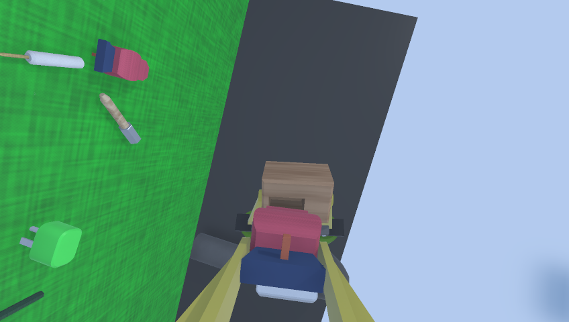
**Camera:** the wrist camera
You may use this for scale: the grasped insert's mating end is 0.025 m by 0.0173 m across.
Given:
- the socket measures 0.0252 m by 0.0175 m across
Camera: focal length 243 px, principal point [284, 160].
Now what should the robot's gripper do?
Swing the grasped insert's rear end 15° farther from the camera, pivoting on its tip. Turn it 4° counterclockwise, as seen from its rear end. Move the grasped insert 3.1 mm farther from the camera. Then slide it straight in.

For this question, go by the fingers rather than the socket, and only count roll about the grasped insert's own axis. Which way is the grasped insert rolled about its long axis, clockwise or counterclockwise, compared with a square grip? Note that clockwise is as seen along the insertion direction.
Clockwise
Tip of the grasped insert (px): [285, 214]
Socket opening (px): [286, 208]
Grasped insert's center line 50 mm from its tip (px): [283, 253]
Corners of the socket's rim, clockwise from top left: [268, 196], [304, 198], [303, 219], [268, 217]
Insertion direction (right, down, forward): [0.02, -0.40, 0.92]
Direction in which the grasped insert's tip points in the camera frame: [0.03, -0.14, 0.99]
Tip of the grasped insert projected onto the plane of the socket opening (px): [286, 204]
